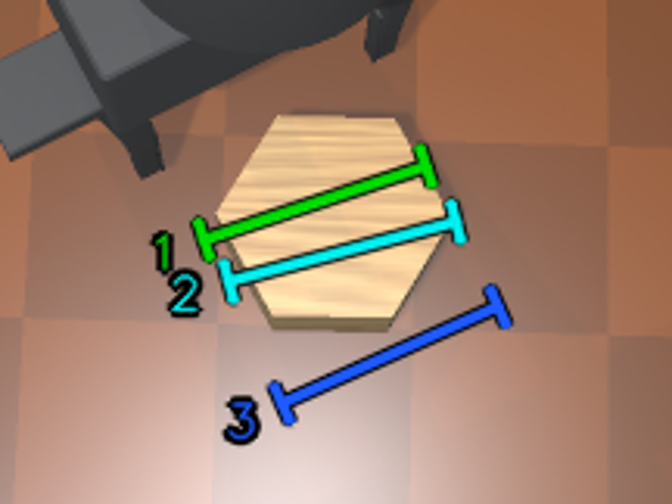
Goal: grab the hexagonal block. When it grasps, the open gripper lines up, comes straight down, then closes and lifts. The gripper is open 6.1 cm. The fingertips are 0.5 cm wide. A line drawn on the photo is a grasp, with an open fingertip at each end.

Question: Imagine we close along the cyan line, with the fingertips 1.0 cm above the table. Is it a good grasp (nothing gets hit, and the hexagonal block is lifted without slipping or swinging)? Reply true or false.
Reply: true
